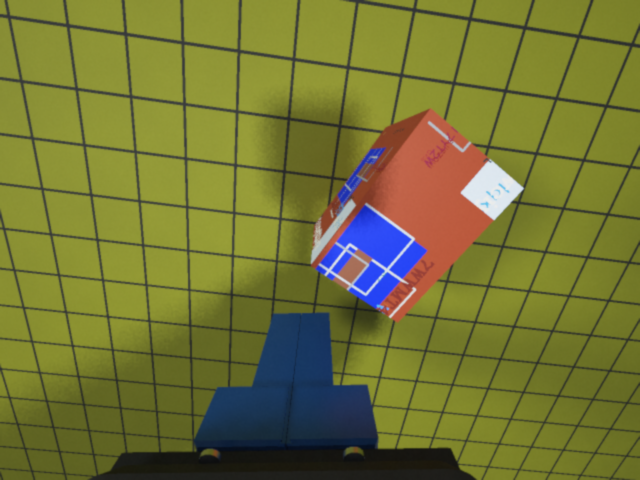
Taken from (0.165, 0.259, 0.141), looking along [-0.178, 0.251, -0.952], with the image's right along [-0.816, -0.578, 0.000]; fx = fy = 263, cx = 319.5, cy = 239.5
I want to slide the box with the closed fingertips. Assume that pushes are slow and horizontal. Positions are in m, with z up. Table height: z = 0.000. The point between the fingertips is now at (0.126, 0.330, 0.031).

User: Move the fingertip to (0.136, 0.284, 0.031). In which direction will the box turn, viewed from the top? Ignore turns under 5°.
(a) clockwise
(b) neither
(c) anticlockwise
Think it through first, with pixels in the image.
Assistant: The push goes from (302, 326) to (342, 243).
In the image, it goes mostly up.
The center of mass is at (390, 212).
The push's line passes left of the center of mass.
Pushing up, left of the center of mass, turns it clockwise.
Answer: a

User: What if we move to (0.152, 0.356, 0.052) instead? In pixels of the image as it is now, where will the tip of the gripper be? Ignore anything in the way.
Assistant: (214, 371)

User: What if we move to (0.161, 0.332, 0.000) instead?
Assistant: (254, 267)

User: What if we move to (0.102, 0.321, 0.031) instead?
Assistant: (352, 338)
